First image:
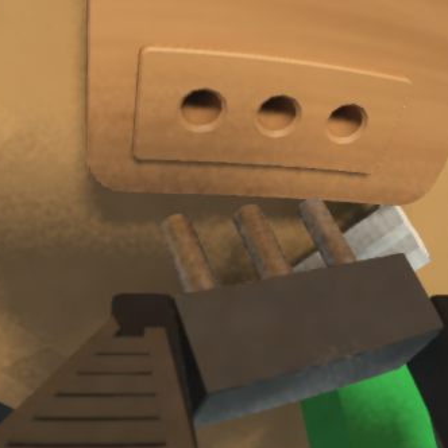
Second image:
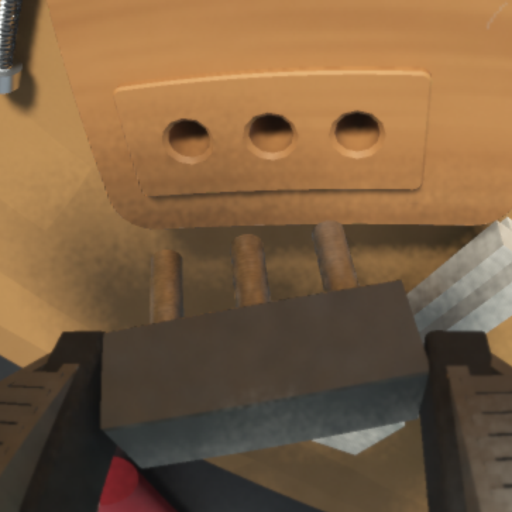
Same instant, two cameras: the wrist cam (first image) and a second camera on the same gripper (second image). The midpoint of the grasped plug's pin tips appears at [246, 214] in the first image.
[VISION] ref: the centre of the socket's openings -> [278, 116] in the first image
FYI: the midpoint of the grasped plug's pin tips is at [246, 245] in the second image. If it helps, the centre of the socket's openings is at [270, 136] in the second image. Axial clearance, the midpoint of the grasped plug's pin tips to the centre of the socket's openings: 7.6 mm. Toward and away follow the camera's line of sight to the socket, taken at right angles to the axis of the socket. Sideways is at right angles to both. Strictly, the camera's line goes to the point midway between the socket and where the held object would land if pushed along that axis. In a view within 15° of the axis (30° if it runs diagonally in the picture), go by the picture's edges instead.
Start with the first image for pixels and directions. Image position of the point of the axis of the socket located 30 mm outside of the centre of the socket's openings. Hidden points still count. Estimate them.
[348, 263]
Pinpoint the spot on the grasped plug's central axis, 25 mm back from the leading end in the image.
[314, 356]
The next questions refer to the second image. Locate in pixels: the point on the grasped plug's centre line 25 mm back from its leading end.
[266, 400]
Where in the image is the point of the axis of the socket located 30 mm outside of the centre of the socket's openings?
[234, 295]
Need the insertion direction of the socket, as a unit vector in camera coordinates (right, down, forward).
[0.00, -0.79, 0.62]
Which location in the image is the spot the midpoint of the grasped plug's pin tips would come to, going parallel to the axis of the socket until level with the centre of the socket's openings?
[253, 212]
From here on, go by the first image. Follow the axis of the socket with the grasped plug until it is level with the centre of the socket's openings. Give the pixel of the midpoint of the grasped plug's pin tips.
[236, 183]
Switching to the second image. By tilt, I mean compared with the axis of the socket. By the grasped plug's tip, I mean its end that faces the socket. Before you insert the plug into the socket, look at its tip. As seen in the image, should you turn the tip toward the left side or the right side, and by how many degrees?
The right side, 14 degrees
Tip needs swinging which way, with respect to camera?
Away from the camera.
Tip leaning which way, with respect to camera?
Toward the camera.
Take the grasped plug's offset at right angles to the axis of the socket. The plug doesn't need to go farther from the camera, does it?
No, it doesn't.
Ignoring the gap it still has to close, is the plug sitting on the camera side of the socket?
No
